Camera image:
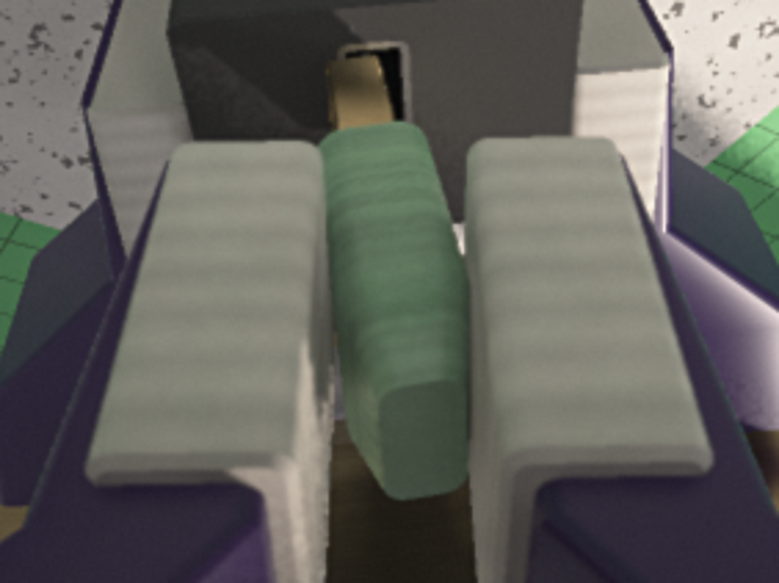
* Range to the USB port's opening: 8.8 cm

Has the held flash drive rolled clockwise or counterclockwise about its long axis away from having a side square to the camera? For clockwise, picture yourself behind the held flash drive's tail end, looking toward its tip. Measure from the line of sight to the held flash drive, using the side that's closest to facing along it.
Clockwise
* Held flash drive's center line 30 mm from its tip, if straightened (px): [379, 466]
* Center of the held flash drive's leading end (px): [356, 115]

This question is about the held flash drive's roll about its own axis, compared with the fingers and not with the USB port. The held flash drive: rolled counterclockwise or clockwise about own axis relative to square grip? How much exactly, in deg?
Counterclockwise, 2°

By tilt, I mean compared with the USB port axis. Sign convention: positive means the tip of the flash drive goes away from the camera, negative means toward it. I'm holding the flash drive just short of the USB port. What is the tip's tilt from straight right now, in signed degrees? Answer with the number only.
13

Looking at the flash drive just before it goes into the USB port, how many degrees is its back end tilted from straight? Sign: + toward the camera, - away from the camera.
+13°
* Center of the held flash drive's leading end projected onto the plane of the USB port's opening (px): [355, 102]

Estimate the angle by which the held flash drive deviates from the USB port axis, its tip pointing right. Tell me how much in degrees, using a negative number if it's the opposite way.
-5

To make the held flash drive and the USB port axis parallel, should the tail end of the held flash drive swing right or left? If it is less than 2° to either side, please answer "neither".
Left
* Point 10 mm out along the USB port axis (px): [384, 189]
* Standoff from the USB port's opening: 1.6 mm
